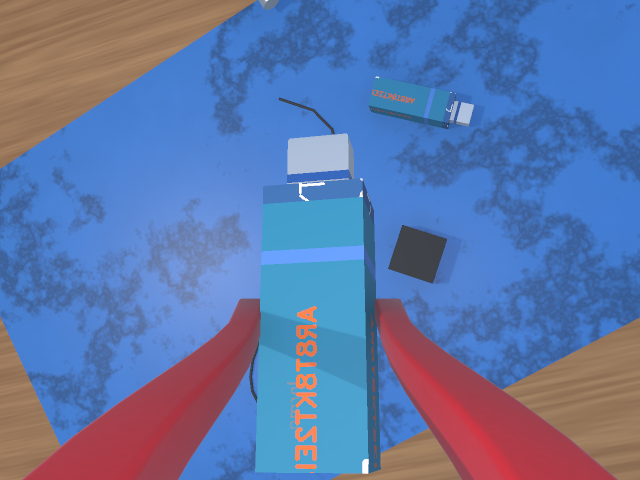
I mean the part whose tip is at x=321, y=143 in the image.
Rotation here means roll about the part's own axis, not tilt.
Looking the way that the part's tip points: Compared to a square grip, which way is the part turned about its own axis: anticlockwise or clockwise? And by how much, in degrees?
11° anticlockwise
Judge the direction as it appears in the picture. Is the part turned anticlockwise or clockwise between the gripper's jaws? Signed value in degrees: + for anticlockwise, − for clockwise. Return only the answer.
11
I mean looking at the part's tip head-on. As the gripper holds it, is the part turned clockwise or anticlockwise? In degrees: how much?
11° clockwise
